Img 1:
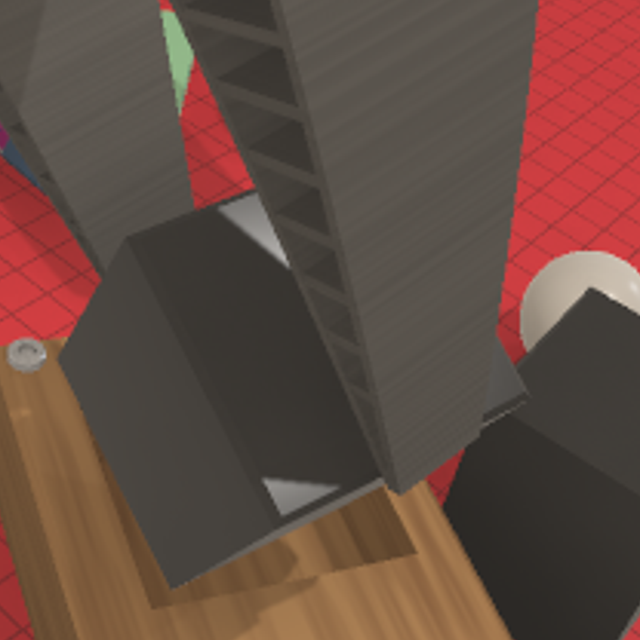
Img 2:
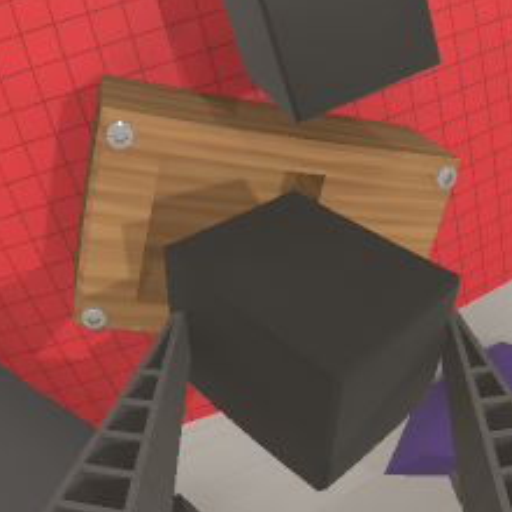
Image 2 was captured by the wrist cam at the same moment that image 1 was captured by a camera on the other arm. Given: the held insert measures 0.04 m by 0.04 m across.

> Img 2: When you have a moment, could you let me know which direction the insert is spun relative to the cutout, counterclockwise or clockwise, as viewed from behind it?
Counterclockwise

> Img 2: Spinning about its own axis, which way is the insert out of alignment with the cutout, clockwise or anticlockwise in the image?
It's out anticlockwise.

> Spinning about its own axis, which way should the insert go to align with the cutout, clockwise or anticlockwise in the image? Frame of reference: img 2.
It should go clockwise.

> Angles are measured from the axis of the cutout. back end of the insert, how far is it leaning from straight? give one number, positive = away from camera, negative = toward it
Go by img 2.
+14°

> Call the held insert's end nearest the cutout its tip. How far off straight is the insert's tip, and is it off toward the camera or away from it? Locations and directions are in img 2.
14°, toward the camera

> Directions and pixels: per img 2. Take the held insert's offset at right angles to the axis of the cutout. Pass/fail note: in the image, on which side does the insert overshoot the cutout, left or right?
Left

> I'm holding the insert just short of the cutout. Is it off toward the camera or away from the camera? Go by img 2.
It's off away from the camera.

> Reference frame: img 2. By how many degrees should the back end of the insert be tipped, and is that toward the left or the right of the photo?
24°, toward the left.

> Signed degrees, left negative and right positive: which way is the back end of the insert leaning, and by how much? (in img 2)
+24°
